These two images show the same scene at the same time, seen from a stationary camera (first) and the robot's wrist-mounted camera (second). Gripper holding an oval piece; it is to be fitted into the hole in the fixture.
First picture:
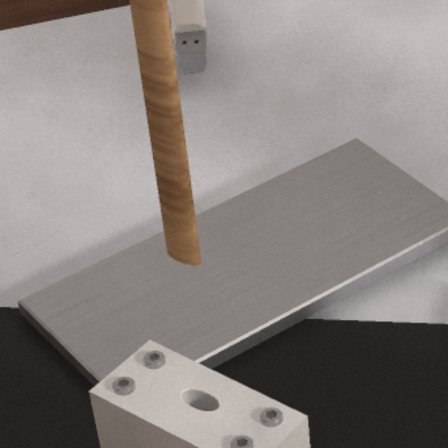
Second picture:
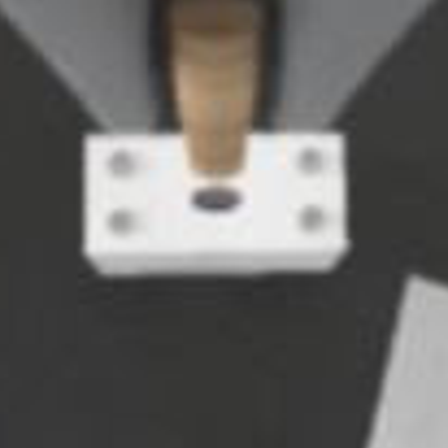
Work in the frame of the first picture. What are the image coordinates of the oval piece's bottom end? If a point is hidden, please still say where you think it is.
(184, 256)

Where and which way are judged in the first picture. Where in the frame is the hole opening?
(200, 399)

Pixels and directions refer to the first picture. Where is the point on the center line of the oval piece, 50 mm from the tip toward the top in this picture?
(151, 25)

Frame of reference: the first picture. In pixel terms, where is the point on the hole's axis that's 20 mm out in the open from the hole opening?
(189, 326)

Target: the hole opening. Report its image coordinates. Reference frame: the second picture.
(216, 199)

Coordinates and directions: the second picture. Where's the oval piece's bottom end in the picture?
(216, 167)

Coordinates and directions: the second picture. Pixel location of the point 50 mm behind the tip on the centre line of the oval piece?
(216, 81)

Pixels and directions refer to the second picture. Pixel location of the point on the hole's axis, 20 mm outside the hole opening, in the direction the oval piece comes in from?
(216, 179)

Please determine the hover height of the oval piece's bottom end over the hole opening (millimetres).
37 mm

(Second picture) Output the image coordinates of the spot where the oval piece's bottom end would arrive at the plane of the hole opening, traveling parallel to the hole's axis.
(217, 206)

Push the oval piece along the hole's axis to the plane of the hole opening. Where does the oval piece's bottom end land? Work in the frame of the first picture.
(203, 396)

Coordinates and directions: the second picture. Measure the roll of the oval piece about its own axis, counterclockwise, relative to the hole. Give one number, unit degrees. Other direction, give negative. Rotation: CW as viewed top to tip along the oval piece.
0

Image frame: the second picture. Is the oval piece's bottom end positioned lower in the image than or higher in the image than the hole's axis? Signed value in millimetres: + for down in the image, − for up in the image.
1

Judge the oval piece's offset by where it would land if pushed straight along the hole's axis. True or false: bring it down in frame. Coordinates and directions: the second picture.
False

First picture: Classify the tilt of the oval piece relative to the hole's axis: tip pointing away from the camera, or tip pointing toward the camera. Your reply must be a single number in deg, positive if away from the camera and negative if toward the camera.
0

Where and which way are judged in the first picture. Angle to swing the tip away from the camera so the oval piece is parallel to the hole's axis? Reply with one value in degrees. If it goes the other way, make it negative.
0
